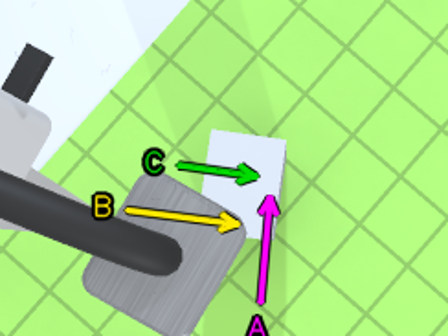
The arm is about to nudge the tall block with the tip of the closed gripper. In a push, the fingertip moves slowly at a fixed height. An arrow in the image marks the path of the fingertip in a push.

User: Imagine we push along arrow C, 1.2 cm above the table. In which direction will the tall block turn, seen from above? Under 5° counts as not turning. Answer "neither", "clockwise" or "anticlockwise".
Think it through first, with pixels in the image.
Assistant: The push goes from [179, 165] to [254, 176].
In the image, it goes mostly right.
The center of mass is at [245, 189]. Projected to the push's height, it's at [248, 193].
The push's line passes above the center of mass.
Pushing right, above the center of mass, turns it clockwise.
Answer: clockwise
